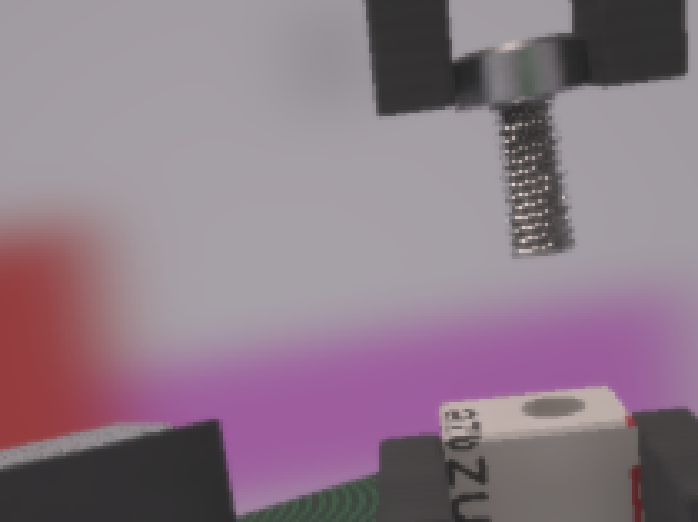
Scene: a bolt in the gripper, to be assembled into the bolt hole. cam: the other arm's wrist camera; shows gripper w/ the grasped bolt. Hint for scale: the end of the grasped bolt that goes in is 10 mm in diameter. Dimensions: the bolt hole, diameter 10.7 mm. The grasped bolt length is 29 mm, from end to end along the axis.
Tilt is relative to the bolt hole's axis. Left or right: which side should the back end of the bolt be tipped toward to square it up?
Right
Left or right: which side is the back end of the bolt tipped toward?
Left
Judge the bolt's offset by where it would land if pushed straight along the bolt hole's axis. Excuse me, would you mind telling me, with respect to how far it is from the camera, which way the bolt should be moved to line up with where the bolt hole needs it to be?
Farther from the camera
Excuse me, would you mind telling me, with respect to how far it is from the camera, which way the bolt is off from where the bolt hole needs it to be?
Too near the camera
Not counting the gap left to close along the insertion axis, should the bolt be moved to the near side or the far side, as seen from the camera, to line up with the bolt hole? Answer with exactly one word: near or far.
far
